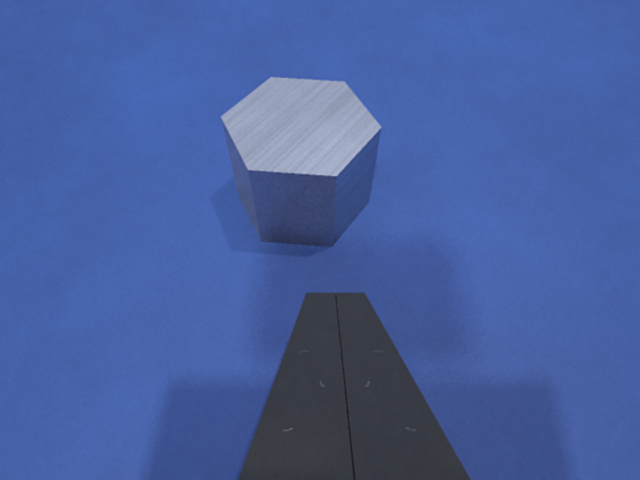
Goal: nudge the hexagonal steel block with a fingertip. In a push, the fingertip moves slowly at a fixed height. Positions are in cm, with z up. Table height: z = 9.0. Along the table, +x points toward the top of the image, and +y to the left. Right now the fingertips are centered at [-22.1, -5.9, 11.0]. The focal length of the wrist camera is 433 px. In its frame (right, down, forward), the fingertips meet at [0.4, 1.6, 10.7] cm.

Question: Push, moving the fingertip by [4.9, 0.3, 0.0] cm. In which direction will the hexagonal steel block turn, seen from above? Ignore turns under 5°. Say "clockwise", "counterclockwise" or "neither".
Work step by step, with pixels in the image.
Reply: The push goes from [335, 302] to [322, 159].
In the image, it goes mostly up.
The center of mass is at [301, 163]. Projected to the push's height, it's at [301, 156].
The push's line passes right of the center of mass.
Pushing up, right of the center of mass, turns it counterclockwise.
Answer: counterclockwise
